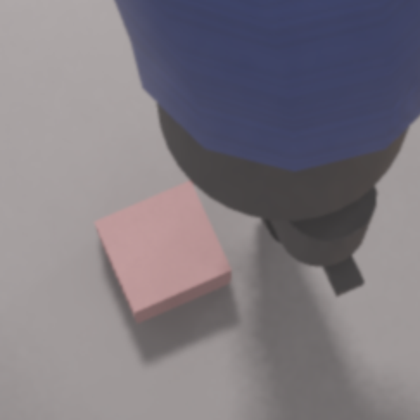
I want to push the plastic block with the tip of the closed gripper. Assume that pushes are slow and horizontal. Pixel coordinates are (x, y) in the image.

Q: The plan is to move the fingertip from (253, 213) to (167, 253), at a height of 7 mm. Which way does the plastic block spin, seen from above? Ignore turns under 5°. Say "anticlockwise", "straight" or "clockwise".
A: straight
